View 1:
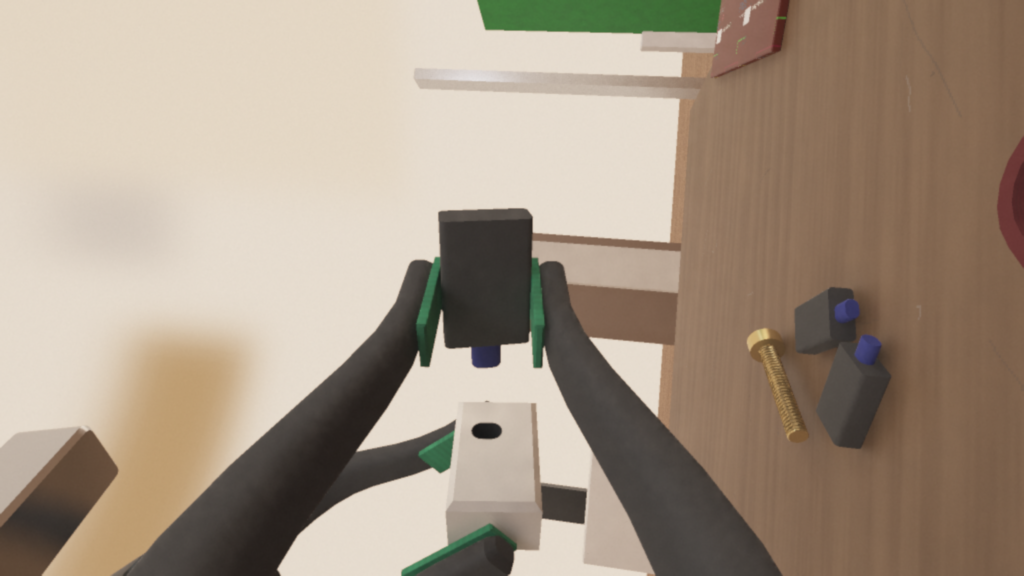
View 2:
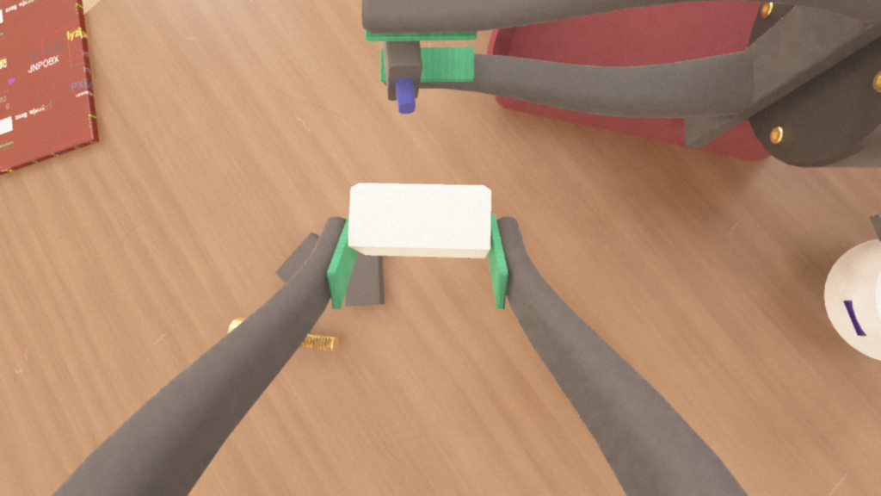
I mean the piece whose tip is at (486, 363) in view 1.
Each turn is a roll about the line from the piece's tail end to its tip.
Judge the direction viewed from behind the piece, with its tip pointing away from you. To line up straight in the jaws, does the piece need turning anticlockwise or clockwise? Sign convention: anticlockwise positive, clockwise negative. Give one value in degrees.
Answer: -10
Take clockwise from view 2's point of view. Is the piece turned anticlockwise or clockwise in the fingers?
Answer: clockwise
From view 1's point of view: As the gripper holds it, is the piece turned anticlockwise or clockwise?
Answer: anticlockwise
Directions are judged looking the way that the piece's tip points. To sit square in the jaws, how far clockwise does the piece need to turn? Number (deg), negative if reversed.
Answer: 10
